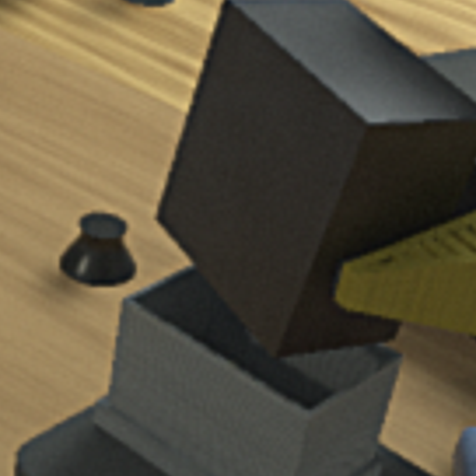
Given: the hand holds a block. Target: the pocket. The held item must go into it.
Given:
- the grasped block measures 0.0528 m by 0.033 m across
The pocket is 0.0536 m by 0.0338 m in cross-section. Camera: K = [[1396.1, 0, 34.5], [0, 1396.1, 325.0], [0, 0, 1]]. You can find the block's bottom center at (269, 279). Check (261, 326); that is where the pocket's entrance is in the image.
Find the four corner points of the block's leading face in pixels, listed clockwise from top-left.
(153, 219), (266, 210), (393, 342), (273, 360)
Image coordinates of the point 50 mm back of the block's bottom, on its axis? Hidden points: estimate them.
(343, 86)
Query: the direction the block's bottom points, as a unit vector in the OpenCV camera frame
[-0.21, 0.78, 0.58]
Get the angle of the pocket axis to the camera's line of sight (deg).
56°
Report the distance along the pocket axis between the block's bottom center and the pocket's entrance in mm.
14 mm
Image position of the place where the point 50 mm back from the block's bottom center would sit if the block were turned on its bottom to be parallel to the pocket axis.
(313, 79)
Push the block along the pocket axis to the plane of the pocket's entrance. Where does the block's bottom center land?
(258, 328)
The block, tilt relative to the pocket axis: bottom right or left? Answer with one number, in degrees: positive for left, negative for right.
7
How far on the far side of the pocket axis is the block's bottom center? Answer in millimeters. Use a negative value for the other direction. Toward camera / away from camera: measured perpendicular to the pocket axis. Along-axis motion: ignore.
-1
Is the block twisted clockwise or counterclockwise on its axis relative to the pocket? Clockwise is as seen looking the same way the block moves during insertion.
clockwise
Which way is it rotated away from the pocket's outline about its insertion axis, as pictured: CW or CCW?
CW
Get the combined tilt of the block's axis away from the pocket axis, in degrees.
7°
